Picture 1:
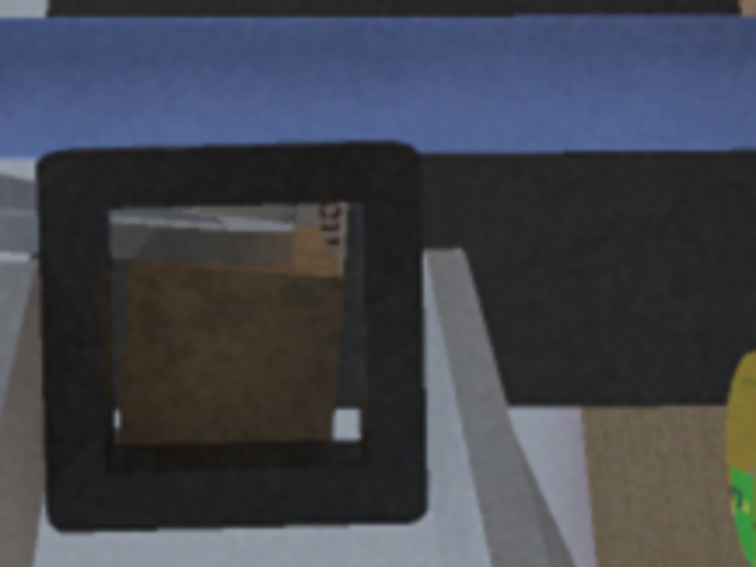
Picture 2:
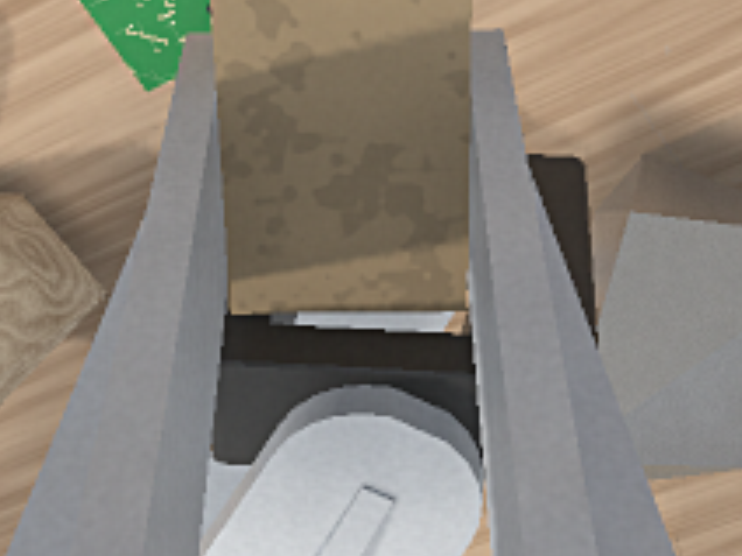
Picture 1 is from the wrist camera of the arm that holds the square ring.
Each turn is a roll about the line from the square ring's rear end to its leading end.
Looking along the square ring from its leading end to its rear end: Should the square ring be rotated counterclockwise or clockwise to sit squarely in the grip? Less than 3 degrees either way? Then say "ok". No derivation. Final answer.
ok
